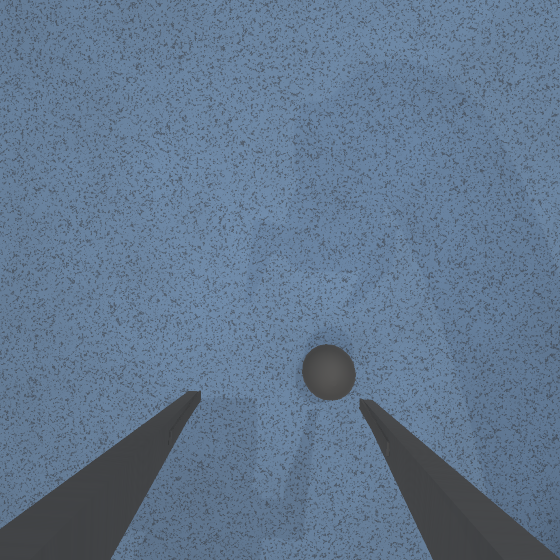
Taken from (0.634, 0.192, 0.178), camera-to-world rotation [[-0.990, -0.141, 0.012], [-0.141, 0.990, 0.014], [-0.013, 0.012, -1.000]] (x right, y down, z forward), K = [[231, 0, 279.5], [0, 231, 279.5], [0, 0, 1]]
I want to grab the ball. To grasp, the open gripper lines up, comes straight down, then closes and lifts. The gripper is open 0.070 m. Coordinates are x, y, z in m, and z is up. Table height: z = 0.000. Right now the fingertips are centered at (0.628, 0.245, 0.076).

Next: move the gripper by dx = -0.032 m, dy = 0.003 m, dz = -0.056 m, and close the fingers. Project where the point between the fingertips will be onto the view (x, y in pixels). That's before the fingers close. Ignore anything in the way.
(326, 366)

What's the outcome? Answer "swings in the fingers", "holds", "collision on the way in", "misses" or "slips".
holds

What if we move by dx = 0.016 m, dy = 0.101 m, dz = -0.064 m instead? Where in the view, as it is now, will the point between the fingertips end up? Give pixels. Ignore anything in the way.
(239, 486)

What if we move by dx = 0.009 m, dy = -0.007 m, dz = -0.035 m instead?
(267, 354)
